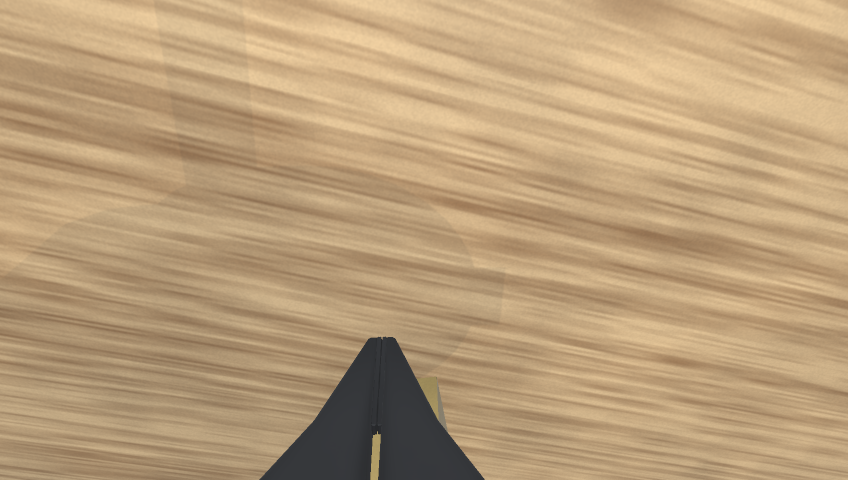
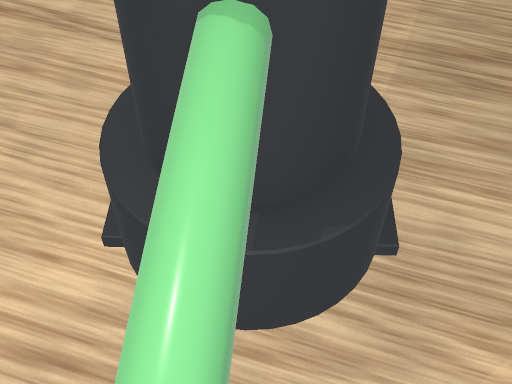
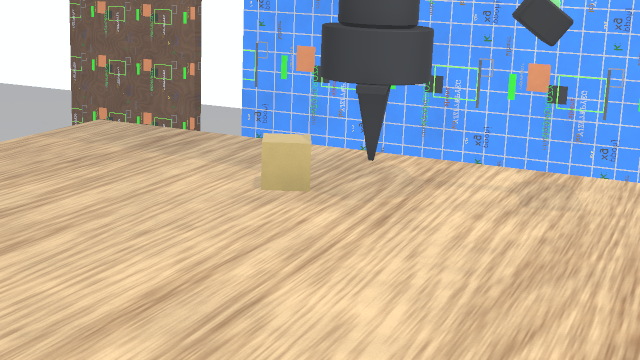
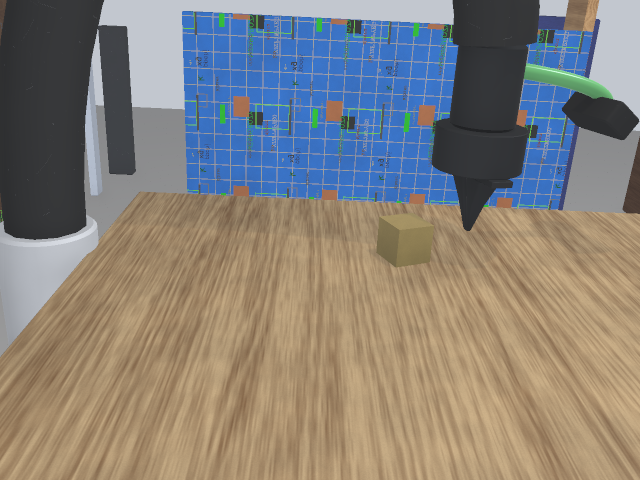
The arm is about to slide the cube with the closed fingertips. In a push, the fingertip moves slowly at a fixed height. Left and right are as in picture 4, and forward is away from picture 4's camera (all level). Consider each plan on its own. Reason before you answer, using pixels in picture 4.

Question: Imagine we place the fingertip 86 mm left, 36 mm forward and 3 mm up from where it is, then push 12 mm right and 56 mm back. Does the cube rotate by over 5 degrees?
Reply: Center of mass: (404, 239)
Path: (375, 210) to (393, 230)
Looking along the push, its line passes 12 mm right of the center of mass.
Pushing on the right turns it counterclockwise.
Answer: Yes.

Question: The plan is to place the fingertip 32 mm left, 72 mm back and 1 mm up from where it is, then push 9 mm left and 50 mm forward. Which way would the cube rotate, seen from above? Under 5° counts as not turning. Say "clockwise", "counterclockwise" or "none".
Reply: Center of mass: (404, 239)
Path: (448, 256) to (429, 235)
Looking along the push, its line passes 21 mm right of the center of mass.
Pushing on the right turns it counterclockwise.
Answer: counterclockwise

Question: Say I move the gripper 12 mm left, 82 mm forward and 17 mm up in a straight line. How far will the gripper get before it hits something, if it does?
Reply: Path of the gripper's tip: (466, 229) to (441, 187)
Height above the table: 24 mm to 41 mm
Nothing is in the way.
Answer: All the way
